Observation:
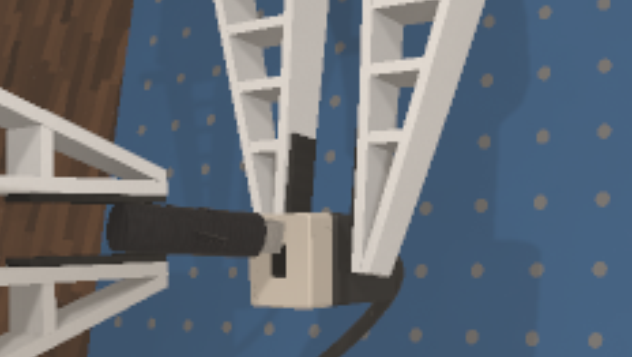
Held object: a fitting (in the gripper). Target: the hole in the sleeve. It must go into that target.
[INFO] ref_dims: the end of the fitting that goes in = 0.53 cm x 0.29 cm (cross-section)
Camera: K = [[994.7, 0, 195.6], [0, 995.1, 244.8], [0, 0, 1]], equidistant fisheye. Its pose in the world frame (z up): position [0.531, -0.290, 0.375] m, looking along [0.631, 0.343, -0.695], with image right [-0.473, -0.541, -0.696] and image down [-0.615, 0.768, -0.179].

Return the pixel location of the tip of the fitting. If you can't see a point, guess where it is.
x=277, y=236
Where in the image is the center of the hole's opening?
x=278, y=260
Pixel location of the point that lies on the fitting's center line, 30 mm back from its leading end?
x=133, y=228
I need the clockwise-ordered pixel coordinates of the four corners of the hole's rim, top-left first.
x=270, y=244, x=285, y=244, x=285, y=277, x=271, y=277
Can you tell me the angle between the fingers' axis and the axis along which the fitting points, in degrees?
7°
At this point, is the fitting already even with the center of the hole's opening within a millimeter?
Yes
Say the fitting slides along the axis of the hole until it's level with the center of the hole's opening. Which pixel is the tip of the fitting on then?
x=278, y=236
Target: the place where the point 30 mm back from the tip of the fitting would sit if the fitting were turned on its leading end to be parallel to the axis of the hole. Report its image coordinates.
x=146, y=239
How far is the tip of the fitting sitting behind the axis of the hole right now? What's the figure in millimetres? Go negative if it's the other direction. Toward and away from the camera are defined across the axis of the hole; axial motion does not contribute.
-0.3
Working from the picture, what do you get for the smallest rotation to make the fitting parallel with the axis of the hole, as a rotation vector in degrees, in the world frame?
[1, -6, 1]
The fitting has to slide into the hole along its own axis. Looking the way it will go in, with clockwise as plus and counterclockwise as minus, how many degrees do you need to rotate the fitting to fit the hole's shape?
-11°
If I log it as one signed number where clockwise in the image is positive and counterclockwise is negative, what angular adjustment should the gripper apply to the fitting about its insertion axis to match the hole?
-11°
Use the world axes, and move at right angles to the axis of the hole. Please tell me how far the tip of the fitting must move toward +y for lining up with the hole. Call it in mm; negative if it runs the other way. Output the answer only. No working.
3.3
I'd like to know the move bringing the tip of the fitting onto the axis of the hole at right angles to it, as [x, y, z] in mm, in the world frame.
[-2.4, 3.3, -0.8]
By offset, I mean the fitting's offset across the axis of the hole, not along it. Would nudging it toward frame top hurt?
Yes
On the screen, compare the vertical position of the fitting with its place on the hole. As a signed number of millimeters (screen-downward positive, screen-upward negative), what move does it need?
+4.1 mm
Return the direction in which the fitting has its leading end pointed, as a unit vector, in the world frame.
[0.01, -0.17, -0.99]
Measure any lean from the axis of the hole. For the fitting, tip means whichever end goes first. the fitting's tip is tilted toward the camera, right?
yes
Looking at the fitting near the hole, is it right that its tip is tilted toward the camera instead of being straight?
Yes
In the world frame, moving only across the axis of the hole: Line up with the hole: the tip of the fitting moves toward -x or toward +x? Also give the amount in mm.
-x, 2.4 mm
